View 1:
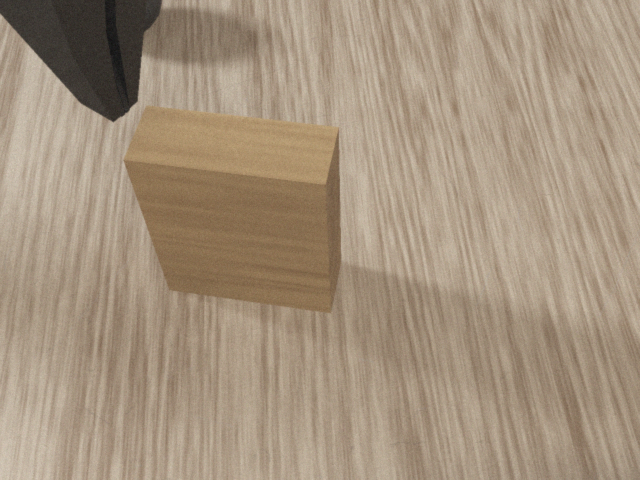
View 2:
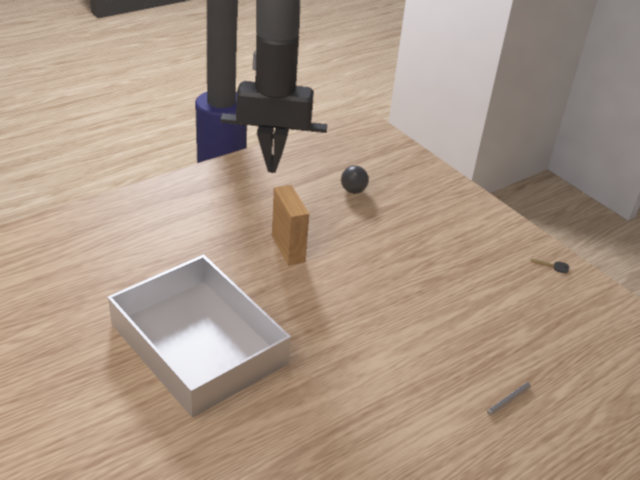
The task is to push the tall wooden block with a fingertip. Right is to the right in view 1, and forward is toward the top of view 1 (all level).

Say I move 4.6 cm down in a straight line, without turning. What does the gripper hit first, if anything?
The tall wooden block
